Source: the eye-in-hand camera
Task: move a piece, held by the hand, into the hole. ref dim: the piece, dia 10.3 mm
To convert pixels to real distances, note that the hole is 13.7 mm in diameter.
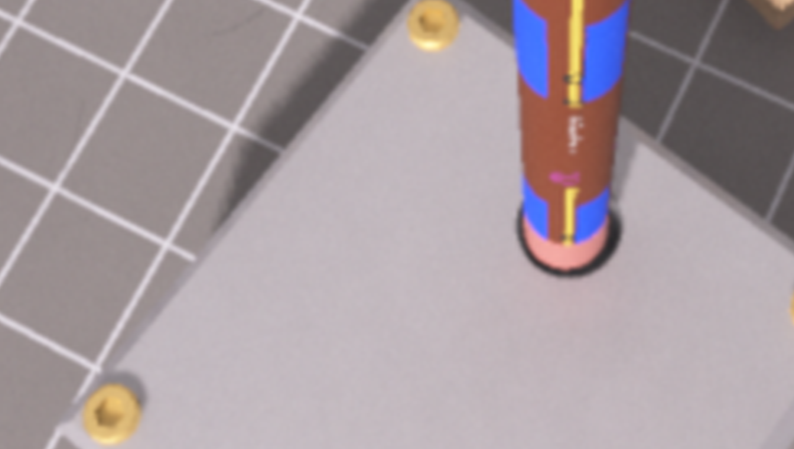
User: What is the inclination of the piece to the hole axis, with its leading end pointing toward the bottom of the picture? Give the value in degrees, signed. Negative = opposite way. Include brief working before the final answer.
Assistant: Leading end at (565, 228)
50 mm back along its center line: (569, 113)
If it were straight, that would be at (545, 116)
The difference has a component of 3.0 px toward the top of the picture
At about 9.5 px/mm, that's 3.0 / 9.5 = 0.3 mm
Its rear end leans asin(0.3 / 50) = 0° that way
Final answer: 0
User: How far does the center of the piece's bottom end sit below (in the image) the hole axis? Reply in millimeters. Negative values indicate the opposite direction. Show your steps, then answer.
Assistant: Leading end at (565, 228), hole at (569, 224)
Gap along the axis ≈ 2.9 mm
Pushed straight in, it lands at (566, 233)
Its miss has a component of 8.8 px toward the bottom of the picture
Scale that way ≈ 7.88 px/mm
Offset = 8.8 / 7.88 = 1.1 mm
Final answer: 1.1
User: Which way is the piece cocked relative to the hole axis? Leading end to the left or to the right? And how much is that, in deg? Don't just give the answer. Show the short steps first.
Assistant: Leading end at (565, 228)
50 mm back along its center line: (569, 113)
If it were straight, that would be at (545, 116)
The difference has a component of 23.9 px to the right
At about 9.74 px/mm, that's 23.9 / 9.74 = 2.5 mm
Its rear end leans asin(2.5 / 50) = 3° that way, so its leading end points to the left
Final answer: 3° left
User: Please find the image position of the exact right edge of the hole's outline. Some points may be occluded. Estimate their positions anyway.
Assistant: (623, 224)
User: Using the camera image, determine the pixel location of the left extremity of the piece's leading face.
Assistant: (532, 228)
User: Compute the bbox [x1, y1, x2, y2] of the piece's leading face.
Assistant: [532, 195, 598, 261]
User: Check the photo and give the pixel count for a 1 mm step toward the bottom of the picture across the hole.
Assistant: 7.9
